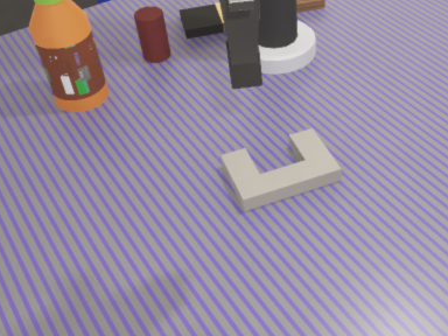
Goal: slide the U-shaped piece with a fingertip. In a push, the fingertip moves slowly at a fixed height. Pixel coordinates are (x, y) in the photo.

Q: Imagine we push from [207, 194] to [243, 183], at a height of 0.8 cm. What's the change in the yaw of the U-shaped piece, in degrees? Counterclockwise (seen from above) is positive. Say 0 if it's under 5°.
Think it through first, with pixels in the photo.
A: In the photo, it goes mostly right.
The center of mass is at [282, 171].
The push's line passes through the center of mass.
Pushing right, through the center of mass, slides it with almost no turn.
Answer: 0
